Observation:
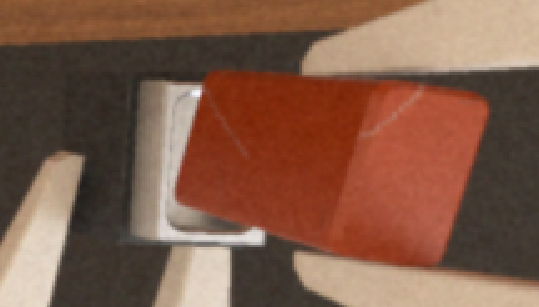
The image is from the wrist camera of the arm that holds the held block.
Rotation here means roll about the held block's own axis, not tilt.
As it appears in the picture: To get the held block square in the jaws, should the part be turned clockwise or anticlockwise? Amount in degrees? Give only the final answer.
Anticlockwise, 9°
